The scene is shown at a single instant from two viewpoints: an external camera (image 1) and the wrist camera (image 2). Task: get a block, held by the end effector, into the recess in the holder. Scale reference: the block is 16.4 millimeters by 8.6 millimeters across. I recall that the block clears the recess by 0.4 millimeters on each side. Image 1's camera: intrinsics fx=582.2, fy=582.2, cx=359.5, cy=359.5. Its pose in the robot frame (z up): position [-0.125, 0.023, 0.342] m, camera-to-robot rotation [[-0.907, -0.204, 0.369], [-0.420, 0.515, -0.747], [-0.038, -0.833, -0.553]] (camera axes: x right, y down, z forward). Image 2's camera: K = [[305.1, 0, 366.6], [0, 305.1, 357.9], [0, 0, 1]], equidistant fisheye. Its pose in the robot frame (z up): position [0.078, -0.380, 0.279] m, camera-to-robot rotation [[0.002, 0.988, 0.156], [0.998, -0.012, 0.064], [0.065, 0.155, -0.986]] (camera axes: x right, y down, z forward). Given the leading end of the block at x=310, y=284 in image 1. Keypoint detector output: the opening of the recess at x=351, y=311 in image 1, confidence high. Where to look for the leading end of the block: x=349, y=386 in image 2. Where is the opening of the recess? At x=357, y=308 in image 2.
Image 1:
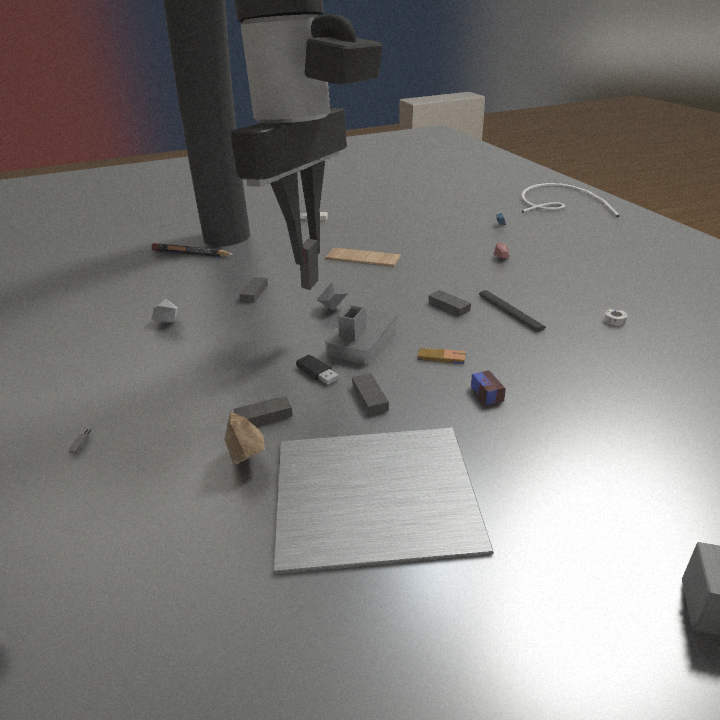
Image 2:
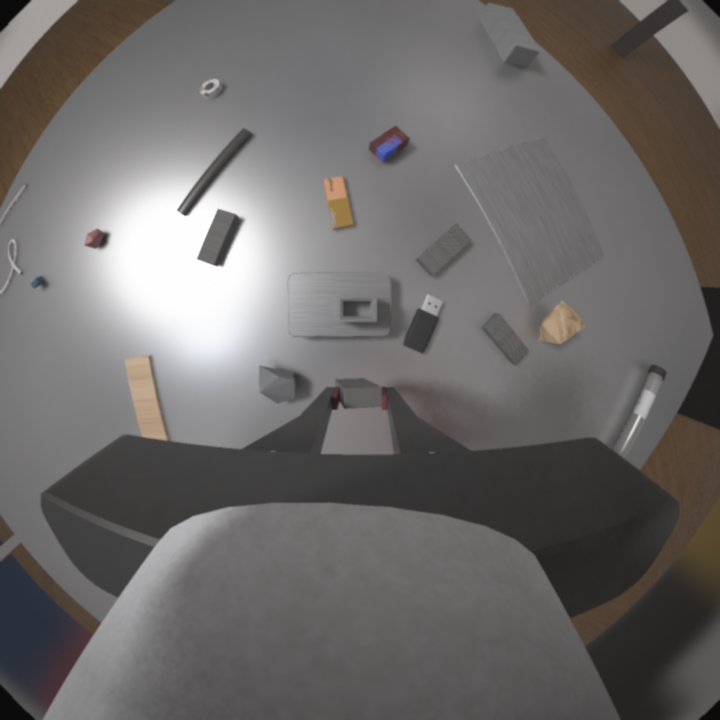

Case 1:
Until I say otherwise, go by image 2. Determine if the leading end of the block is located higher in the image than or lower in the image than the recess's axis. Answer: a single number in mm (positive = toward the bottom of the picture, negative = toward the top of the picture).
43
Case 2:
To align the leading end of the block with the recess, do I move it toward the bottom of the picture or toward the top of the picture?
Up
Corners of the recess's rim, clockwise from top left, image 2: x=342, y=300, x=371, y=300, x=371, y=316, x=342, y=316
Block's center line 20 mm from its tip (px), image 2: x=355, y=391
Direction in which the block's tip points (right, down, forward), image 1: [-0.02, 0.73, 0.69]
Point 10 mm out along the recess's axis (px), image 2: x=357, y=308
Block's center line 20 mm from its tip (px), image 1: x=309, y=265
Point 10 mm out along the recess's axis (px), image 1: x=351, y=301
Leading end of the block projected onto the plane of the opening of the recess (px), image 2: x=349, y=379
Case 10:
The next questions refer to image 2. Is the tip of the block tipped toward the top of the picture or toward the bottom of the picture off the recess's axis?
Down
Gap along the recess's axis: 17 mm
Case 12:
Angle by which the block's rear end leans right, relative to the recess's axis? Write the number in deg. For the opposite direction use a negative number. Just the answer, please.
8
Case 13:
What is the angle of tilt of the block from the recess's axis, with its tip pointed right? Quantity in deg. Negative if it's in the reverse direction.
-8
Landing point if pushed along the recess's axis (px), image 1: x=311, y=301
